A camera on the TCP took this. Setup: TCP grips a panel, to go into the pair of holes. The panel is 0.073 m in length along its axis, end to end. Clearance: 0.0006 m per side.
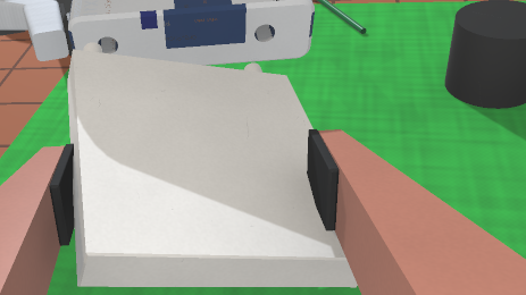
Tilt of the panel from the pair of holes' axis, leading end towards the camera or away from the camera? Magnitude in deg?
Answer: 0 deg
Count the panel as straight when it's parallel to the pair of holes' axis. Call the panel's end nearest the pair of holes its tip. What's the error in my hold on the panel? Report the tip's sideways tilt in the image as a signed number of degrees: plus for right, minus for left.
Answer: -7°
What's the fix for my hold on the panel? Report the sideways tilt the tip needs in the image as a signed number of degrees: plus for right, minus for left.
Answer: 7°
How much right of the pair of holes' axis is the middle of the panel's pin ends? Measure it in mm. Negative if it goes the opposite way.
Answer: -4
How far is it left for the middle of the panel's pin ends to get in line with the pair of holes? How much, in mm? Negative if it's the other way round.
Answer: -4
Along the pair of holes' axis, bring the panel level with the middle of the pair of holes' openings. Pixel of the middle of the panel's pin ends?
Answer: (173, 36)
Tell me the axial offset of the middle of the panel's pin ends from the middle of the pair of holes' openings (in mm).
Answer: 12 mm
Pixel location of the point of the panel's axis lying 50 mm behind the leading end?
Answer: (211, 187)
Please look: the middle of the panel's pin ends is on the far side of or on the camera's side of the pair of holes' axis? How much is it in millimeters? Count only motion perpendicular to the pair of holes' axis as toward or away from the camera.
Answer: Camera's side, 2 mm
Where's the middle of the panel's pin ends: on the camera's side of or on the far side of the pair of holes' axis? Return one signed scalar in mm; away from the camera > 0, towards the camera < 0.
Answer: -2
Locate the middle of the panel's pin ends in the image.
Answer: (175, 59)
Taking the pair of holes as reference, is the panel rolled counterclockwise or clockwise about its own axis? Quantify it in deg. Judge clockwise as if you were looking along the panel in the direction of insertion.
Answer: Clockwise, 18 deg
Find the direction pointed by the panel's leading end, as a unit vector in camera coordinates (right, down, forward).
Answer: [-0.17, -0.68, 0.72]
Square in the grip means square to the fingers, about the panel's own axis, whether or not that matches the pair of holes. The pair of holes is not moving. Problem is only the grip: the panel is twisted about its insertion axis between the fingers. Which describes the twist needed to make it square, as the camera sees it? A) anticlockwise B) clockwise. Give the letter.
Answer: A
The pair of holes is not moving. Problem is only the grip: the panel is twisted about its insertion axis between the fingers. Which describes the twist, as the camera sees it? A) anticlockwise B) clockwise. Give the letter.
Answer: B
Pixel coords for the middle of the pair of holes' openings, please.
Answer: (186, 39)
